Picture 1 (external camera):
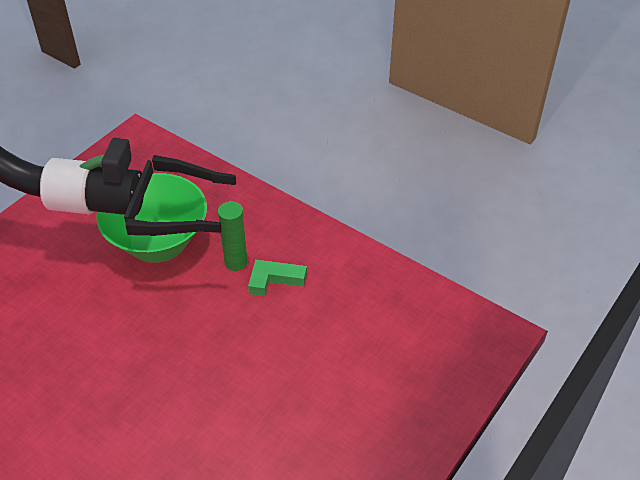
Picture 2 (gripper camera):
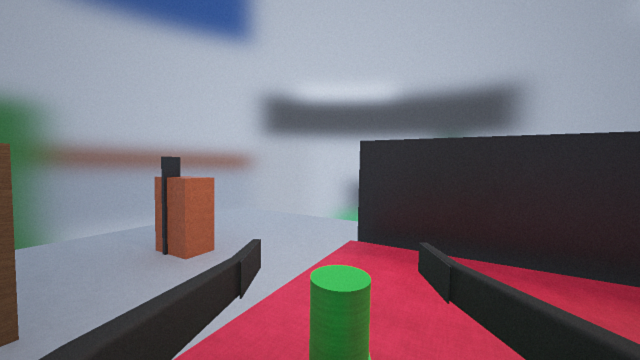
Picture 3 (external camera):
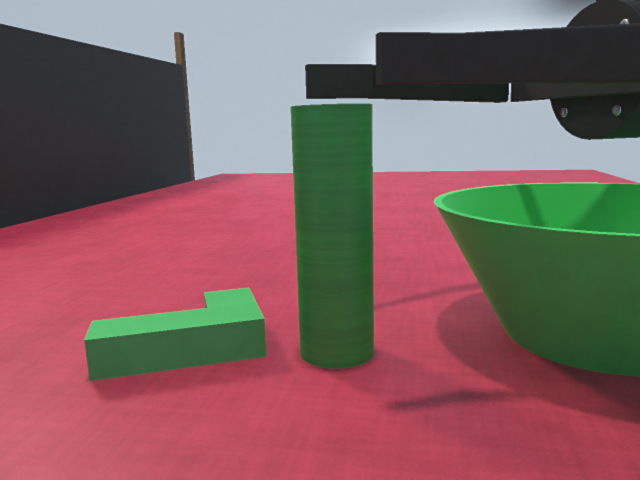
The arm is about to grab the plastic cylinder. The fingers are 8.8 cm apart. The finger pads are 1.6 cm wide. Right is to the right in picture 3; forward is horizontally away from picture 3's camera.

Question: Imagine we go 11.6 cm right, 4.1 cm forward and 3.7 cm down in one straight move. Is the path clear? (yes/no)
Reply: yes
